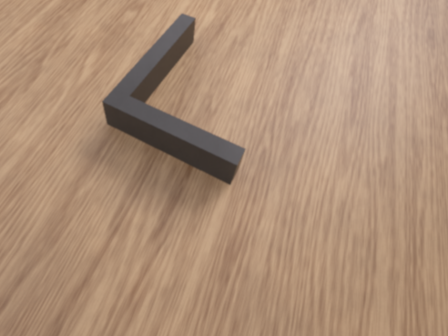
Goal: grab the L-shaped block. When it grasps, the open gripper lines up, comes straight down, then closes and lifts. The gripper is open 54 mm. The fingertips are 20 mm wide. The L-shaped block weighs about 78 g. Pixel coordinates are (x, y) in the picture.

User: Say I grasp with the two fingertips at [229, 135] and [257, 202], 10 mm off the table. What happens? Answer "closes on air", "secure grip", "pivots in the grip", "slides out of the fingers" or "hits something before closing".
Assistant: slides out of the fingers
